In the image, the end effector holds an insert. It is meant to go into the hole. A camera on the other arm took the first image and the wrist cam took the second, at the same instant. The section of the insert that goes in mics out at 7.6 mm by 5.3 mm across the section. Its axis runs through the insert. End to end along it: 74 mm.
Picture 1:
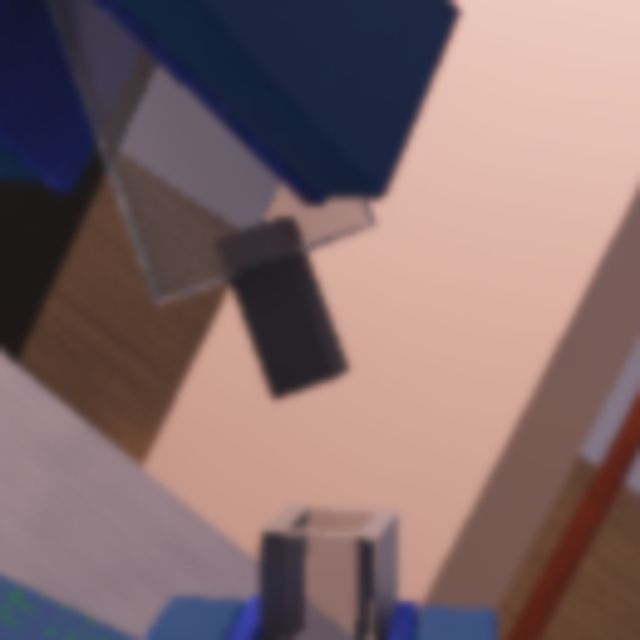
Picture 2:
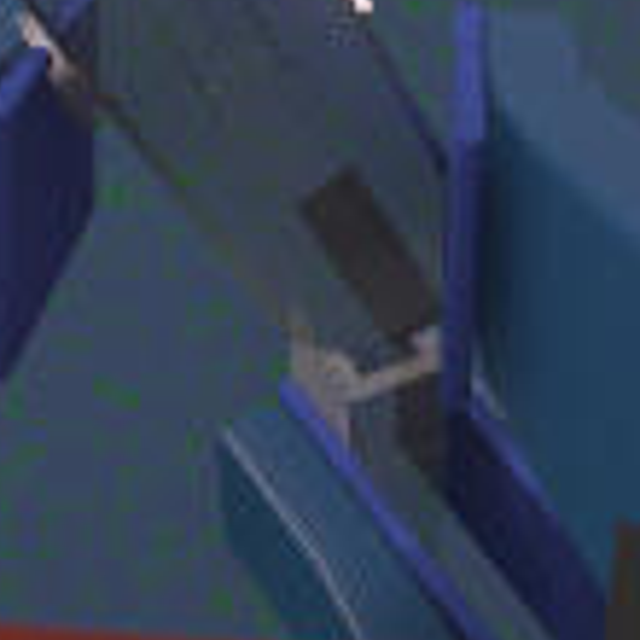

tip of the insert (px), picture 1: (312, 386)
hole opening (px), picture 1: (331, 520)
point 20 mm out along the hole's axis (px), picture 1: (336, 282)
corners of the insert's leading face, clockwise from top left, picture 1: (272, 402), (290, 392), (351, 371), (335, 379)
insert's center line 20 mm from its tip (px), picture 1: (227, 151)
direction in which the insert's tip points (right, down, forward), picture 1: [0.34, 0.94, -0.04]
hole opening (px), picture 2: (371, 331)
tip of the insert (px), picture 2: (401, 300)
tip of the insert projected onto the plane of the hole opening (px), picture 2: (397, 388)
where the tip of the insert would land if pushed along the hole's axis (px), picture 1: (309, 535)
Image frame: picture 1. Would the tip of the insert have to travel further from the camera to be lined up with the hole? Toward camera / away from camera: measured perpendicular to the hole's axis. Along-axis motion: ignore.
yes
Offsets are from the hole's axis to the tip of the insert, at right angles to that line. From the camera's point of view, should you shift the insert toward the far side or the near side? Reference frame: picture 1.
The far side
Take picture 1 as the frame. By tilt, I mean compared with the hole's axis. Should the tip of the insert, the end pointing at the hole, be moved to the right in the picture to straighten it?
No
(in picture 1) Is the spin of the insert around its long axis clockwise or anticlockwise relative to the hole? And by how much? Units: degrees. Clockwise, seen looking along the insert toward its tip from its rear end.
anticlockwise, 2°
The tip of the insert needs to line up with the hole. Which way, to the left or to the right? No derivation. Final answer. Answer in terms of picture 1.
right
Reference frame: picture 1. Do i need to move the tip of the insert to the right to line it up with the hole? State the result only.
yes
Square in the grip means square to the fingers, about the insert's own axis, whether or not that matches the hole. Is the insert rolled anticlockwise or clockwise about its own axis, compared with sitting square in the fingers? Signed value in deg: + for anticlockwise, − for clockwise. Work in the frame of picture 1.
32
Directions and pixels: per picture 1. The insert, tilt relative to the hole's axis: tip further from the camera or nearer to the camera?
nearer
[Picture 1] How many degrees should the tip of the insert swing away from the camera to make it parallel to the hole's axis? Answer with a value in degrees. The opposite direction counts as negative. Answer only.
6
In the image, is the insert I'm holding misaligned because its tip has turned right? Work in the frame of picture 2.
Yes
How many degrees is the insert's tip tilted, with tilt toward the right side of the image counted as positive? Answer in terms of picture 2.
20°
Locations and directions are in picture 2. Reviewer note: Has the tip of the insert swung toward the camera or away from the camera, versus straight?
The tip has swung 9° away from the camera.
